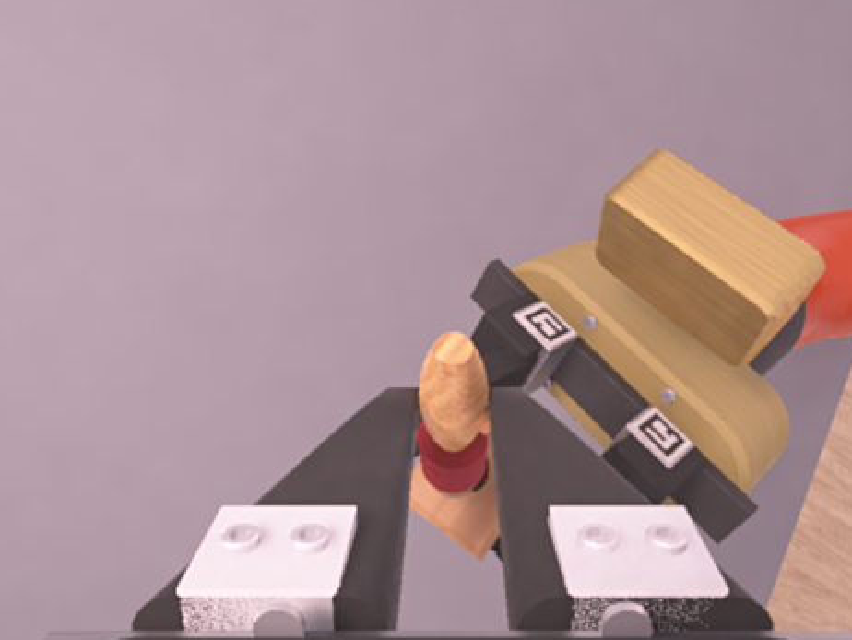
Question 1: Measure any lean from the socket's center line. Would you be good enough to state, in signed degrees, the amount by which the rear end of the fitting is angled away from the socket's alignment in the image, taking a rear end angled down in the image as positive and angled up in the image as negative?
-21°
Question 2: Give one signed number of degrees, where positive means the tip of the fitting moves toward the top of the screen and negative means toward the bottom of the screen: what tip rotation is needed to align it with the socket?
21
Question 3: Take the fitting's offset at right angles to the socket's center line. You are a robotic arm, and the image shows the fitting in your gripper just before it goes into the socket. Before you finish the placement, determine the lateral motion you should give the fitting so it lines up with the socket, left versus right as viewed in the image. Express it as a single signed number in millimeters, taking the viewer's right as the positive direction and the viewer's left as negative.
+3.0 mm
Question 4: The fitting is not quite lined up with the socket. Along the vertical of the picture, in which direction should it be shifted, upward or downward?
Upward
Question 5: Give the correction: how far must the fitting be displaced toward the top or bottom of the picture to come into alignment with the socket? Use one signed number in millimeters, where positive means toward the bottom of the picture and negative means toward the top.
-2.0 mm
